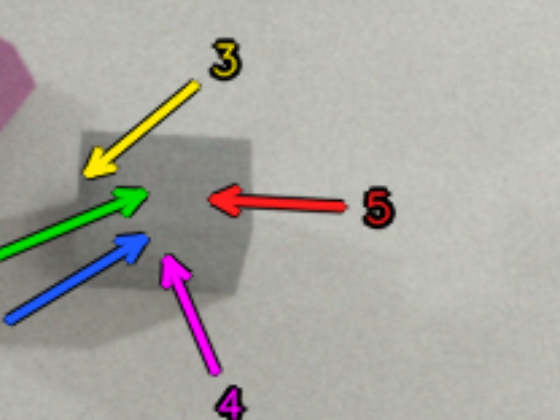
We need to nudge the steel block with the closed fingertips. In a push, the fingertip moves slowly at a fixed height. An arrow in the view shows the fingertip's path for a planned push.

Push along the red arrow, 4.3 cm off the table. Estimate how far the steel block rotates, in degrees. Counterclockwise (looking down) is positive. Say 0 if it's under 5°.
0
